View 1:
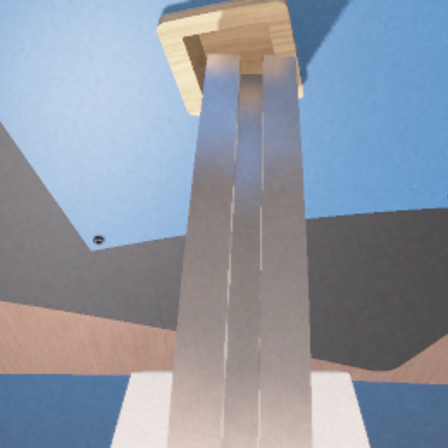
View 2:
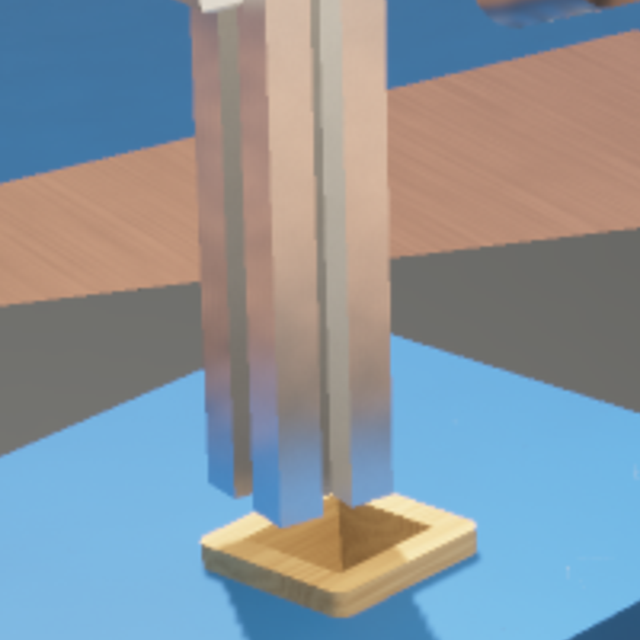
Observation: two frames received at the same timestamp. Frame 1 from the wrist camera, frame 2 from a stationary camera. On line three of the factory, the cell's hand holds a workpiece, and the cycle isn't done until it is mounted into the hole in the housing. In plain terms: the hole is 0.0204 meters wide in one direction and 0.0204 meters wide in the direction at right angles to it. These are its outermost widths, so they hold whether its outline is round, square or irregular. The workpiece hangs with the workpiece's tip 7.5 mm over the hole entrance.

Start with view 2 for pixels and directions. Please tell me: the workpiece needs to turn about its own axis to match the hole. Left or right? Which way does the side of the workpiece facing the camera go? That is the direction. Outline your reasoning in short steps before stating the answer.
Across its tip, its midline runs from (244, 505) to (355, 472)
Matched to the hole, that would run from (253, 509) to (346, 468)
So it's rolled about 12° left
Answer: Right

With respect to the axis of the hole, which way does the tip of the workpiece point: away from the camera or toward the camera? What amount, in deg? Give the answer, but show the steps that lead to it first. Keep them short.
If it were straight, the workpiece would be seen about 66° from end-on
It's seen about 65° from end-on
Its rear end leans 66 - 65 = 1° toward the camera, so its tip points away from the camera
Answer: Away, 1°

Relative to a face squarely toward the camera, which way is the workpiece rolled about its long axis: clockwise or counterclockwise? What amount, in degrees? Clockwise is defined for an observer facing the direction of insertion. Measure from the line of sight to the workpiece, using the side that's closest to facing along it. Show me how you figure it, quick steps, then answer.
Across its tip, its midline runs from (244, 505) to (355, 472)
Square to the camera, that would run from (233, 490) to (367, 487)
So it's rolled about 33° counterclockwise
Answer: Counterclockwise, 33°

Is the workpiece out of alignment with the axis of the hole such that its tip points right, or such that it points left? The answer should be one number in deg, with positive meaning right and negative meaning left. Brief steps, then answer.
Tip at (300, 488)
50 mm back along its center line: (291, 175)
If it were straight, that would be at (278, 175)
The difference has a component of 12.9 px right
At about 6.92 px/mm, that's 12.9 / 6.92 = 1.9 mm
Its rear end leans asin(1.9 / 50) = 2° that way, so its tip points left
Answer: -2

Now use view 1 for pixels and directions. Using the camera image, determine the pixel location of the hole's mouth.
(233, 61)

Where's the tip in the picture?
(251, 88)

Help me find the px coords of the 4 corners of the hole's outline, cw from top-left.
(181, 37), (267, 21), (281, 86), (203, 99)

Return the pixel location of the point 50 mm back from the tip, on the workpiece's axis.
(246, 242)

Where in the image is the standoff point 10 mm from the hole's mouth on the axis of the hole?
(233, 84)

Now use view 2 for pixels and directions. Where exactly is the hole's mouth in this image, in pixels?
(338, 532)

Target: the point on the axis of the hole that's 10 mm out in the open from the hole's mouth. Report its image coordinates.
(334, 472)

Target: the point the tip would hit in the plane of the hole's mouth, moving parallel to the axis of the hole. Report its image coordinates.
(303, 533)

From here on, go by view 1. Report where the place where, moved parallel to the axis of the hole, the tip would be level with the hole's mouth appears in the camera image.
(250, 71)
